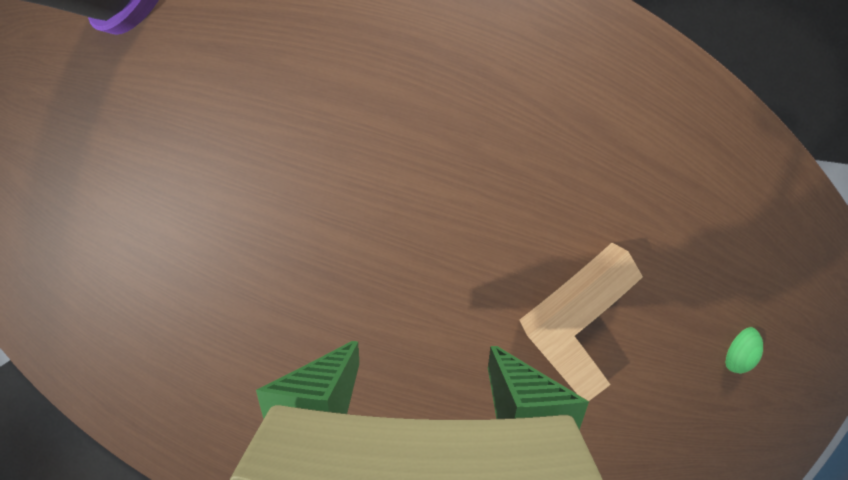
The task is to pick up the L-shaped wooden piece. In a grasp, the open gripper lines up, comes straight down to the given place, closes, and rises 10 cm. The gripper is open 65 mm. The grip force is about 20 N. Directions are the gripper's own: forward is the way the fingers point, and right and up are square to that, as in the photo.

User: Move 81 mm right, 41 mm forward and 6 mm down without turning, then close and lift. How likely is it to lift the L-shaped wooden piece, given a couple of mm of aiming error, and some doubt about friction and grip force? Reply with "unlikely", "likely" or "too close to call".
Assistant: likely

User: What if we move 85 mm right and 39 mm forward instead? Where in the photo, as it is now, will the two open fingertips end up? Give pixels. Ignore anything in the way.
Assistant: (512, 322) and (606, 320)

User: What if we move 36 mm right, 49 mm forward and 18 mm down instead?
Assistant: (430, 339) and (529, 340)
